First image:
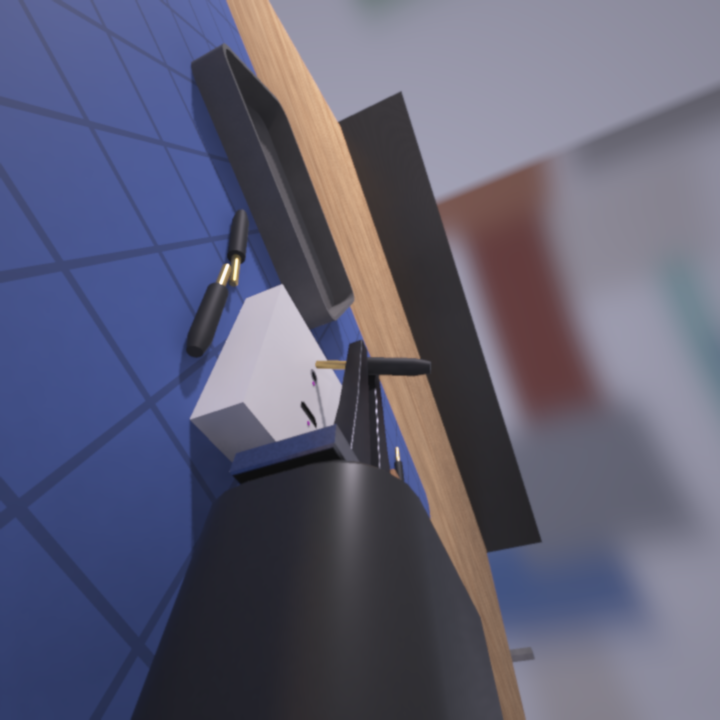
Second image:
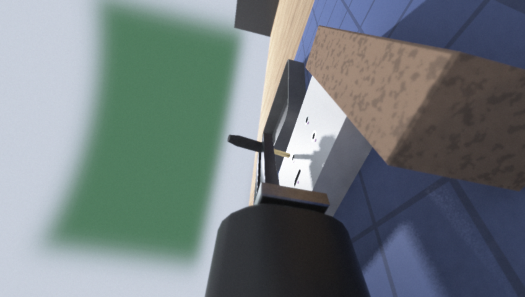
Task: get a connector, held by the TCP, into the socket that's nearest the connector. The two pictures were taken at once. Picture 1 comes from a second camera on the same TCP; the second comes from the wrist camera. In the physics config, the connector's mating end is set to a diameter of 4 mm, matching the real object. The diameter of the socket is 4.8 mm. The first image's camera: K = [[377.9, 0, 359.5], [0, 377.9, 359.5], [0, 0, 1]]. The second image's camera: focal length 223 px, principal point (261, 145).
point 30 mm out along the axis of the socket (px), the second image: (255, 150)
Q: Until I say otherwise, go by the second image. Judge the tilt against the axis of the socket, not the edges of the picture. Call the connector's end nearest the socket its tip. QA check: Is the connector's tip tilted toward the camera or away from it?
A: The tip is tilted 19° away from the camera.
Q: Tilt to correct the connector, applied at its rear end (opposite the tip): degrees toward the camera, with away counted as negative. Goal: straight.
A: -19°
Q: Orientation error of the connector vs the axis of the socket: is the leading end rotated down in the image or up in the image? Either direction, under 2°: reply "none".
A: down
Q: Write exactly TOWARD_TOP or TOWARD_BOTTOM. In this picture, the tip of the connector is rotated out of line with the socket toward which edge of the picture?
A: TOWARD_BOTTOM
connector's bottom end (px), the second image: (289, 155)
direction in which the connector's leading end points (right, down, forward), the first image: [-0.97, -0.02, 0.26]
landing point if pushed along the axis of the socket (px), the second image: (291, 156)
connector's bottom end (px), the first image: (316, 364)
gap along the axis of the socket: 2 mm
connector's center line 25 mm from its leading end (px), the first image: (368, 365)
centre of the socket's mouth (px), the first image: (314, 376)
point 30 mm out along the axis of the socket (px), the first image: (375, 356)
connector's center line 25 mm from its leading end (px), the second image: (262, 148)
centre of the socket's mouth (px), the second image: (293, 157)
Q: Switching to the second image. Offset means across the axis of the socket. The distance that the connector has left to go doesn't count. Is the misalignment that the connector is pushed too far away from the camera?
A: Yes
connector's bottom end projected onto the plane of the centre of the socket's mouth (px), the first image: (312, 365)
